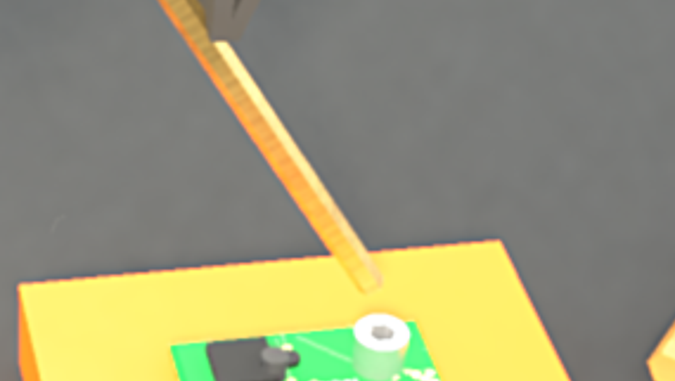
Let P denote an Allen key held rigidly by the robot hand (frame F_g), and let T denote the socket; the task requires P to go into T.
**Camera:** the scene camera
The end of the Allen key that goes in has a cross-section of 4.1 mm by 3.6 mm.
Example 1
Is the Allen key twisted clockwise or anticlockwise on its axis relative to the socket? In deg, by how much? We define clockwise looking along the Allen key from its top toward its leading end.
Can't tell exactly from this view: somewhere between 9° clockwise and 22° anticlockwise. A closer look or another angle would help.

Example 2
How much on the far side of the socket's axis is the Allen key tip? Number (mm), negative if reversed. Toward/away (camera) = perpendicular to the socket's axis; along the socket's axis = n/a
3.1

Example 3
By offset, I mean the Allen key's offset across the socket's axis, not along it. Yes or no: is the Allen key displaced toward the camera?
No

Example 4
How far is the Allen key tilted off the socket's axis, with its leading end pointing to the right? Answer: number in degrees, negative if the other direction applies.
29

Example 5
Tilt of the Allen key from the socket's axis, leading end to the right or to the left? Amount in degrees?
Right, 29°
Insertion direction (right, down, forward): [-0.04, 0.73, 0.68]
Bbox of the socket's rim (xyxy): [367, 323, 396, 341]
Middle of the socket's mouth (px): (381, 332)
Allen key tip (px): (372, 286)
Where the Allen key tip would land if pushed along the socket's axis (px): (368, 316)

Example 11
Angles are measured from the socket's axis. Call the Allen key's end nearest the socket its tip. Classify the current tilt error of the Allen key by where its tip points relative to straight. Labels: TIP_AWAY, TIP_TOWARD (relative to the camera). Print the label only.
TIP_AWAY

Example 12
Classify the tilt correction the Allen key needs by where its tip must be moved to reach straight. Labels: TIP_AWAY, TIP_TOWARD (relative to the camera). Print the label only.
TIP_TOWARD
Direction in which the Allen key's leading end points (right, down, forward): [0.47, 0.55, 0.69]
